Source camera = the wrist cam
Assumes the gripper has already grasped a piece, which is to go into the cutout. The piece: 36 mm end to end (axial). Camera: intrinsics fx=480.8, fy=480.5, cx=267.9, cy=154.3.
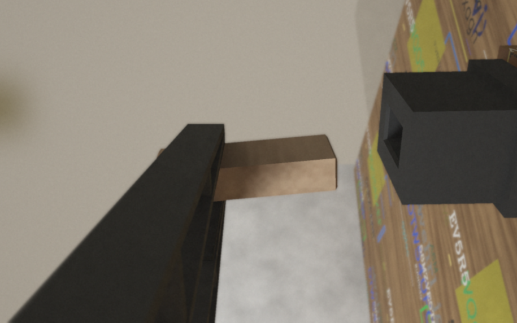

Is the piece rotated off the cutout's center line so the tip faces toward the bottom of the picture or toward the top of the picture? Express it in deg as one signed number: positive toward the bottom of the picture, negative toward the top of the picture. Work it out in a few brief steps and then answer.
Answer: Tip at (332, 160)
20 mm back along its center line: (234, 169)
If it were straight, that would be at (234, 162)
The difference has a component of 6.9 px toward the bottom of the picture
At about 4.9 px/mm, that's 6.9 / 4.9 = 1.4 mm
Its rear end leans asin(1.4 / 20) = 4° that way, so its tip points toward the top of the picture
So: -4
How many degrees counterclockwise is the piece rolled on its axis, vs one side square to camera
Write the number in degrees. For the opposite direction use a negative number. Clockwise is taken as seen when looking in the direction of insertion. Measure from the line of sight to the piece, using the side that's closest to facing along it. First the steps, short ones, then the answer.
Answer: Across its tip, its midline runs from (332, 147) to (332, 173)
Square to the camera, that would run from (331, 146) to (333, 175)
So it's rolled about 27° clockwise
So: -27
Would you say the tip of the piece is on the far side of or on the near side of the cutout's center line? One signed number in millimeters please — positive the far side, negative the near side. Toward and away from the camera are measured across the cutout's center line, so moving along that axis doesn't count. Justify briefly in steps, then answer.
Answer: Tip at (332, 160), cutout at (392, 134)
Gap along the axis ≈ 12.1 mm
Pushed straight in, it lands at (392, 159)
Its miss has a component of 0.5 px to the far side
Scale that way ≈ 1.22 px/mm
Offset = 0.5 / 1.22 = 0.4 mm
So: 0.4
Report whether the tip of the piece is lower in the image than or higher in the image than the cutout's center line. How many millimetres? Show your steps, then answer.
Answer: Tip at (332, 160), cutout at (392, 134)
Gap along the axis ≈ 12.1 mm
Pushed straight in, it lands at (392, 159)
Its miss has a component of 25.5 px toward the bottom of the picture
Scale that way ≈ 4.91 px/mm
Offset = 25.5 / 4.91 = 5.2 mm
So: lower, 5.2 mm
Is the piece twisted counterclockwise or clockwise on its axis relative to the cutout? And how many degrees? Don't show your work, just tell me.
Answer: counterclockwise, 1 deg
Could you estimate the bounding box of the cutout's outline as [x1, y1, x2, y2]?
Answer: [384, 106, 401, 164]
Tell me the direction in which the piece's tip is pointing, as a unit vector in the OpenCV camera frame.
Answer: [1.00, -0.09, 0.02]
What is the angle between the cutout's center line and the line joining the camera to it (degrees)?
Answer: 76 deg
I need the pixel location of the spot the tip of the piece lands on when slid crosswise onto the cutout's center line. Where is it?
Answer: (332, 135)
